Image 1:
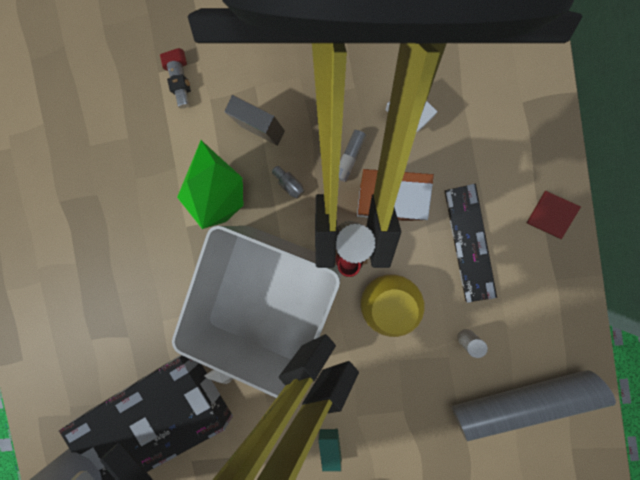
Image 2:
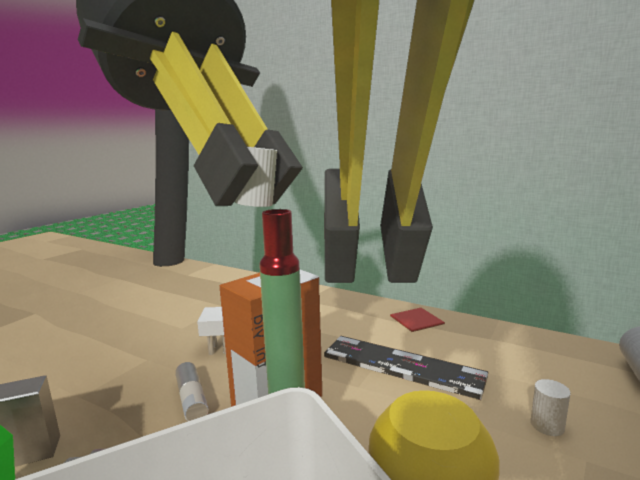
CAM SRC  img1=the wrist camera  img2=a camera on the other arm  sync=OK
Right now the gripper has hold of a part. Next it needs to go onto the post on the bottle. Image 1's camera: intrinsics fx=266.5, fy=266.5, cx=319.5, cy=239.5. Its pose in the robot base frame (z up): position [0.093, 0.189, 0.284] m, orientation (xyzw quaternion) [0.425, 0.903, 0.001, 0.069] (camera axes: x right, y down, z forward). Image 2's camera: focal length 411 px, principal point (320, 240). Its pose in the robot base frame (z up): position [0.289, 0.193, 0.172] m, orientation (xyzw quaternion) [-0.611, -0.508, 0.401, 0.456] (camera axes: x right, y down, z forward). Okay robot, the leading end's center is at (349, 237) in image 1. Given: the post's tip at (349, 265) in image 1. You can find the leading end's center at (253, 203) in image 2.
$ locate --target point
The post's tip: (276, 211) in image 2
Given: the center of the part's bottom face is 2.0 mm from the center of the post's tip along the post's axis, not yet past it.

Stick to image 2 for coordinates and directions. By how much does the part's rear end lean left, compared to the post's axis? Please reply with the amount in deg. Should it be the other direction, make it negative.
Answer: -8
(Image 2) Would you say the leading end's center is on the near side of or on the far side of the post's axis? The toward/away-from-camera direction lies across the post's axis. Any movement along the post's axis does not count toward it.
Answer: Far side
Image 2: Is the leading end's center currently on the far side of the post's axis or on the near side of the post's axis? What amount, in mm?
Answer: Far side, 12 mm
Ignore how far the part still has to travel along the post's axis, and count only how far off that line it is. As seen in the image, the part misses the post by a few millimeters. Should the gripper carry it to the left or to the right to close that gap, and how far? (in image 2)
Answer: To the right, 10 mm
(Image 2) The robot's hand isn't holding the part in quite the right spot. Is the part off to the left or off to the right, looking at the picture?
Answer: It's off to the left.
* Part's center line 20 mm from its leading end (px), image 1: (354, 242)
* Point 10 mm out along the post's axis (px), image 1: (348, 268)
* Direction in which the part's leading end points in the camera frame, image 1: [0.00, -0.13, 0.99]
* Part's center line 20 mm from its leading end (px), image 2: (256, 159)
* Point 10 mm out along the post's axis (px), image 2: (275, 188)
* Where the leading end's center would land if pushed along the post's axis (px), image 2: (253, 207)
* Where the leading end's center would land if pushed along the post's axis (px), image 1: (349, 236)
